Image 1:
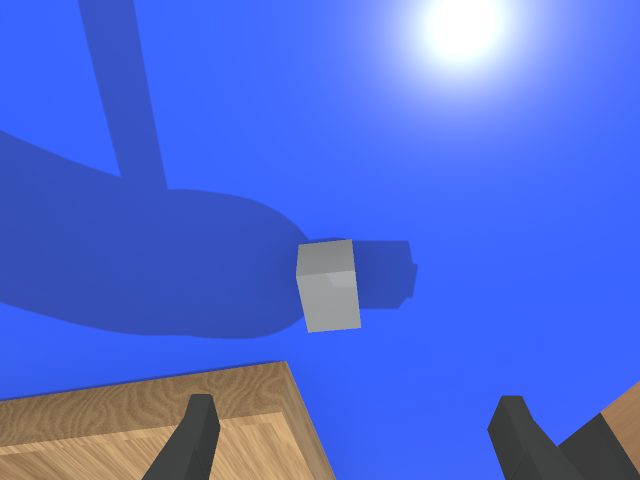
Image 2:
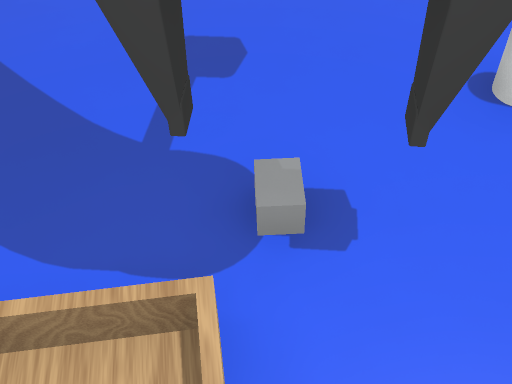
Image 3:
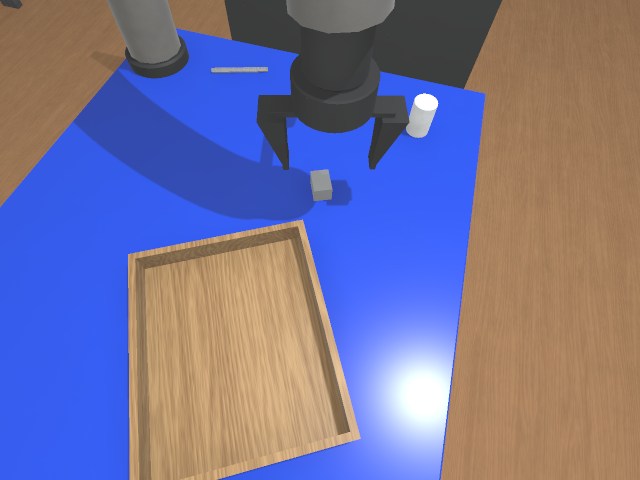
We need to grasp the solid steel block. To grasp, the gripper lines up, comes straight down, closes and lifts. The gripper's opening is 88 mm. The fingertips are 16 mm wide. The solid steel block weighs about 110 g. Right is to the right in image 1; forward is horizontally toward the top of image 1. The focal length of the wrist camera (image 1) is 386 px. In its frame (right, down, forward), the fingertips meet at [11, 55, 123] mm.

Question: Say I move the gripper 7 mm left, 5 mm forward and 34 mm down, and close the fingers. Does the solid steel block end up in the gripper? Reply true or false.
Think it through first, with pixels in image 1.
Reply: Open fingertips: [217, 321] and [446, 322]
Their height above the table: 28 mm
Way in: clear.
Between the pads: nothing. They close 7 mm short of it.
Answer: false

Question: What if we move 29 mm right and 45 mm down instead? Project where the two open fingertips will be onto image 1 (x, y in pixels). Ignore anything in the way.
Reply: [312, 312] and [525, 312]

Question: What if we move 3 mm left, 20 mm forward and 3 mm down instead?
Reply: [198, 362] and [496, 364]

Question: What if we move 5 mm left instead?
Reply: [200, 411] and [476, 412]

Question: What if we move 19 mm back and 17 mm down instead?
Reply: [234, 399] and [464, 400]
